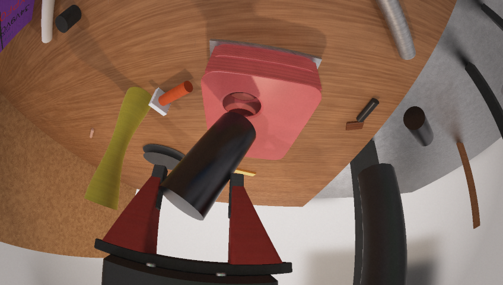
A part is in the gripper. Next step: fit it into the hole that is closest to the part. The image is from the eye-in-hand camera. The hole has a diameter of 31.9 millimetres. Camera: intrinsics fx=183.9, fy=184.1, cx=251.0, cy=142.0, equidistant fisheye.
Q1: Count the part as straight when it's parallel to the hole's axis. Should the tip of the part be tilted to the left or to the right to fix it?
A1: The tip should be tilted to the left.
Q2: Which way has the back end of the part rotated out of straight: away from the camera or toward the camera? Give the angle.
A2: Toward the camera, 13°
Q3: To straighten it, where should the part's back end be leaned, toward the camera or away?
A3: It should be leaned away from the camera.
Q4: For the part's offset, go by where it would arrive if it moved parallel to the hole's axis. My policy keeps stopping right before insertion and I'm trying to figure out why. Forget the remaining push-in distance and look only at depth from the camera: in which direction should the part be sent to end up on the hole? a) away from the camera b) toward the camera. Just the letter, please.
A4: b
